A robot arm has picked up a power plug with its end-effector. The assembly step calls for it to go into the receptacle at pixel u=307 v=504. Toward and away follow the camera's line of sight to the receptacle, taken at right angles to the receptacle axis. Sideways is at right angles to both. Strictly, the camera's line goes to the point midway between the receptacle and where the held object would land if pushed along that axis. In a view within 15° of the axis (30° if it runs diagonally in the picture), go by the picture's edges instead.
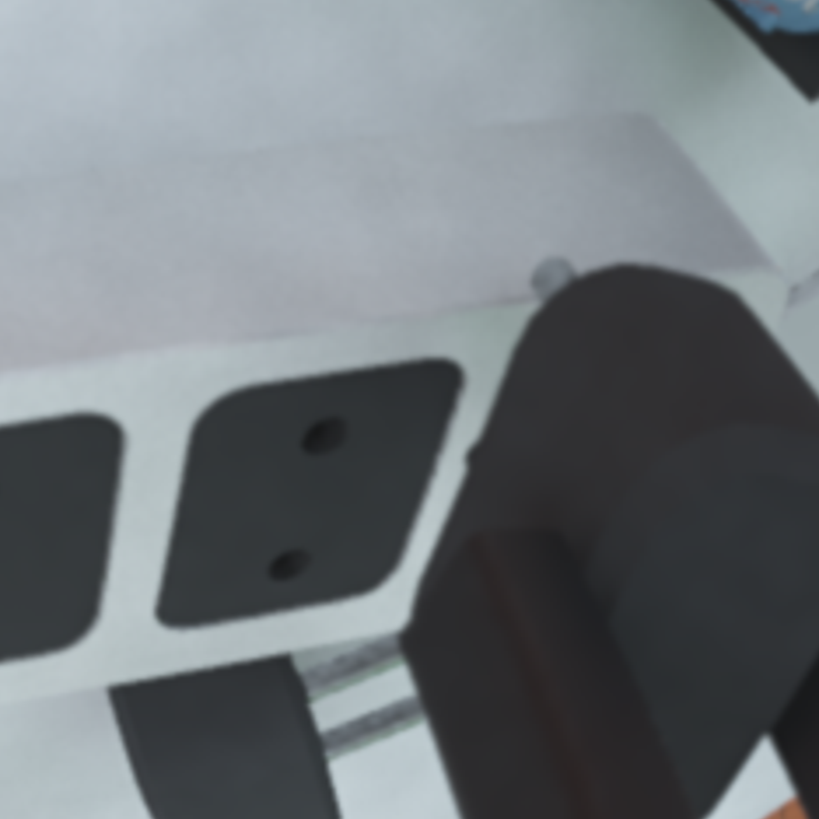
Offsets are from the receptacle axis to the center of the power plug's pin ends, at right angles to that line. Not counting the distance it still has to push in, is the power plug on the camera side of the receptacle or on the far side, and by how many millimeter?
On the camera side, 5.2 mm.
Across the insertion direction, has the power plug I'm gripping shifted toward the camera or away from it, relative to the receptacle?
It has shifted toward the camera.
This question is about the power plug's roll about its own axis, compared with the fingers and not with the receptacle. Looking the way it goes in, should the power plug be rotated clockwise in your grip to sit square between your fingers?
Yes
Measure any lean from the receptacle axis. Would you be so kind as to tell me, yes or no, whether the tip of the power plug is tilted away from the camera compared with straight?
Yes
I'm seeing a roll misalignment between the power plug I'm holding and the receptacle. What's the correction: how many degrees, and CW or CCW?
10° CCW
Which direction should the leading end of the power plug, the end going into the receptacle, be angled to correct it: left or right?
left
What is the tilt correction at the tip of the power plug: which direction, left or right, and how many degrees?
Left, 2°
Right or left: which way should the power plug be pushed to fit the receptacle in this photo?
It should be pushed to the left.
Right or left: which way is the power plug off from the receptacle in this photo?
It's off to the right.
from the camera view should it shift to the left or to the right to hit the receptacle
to the left
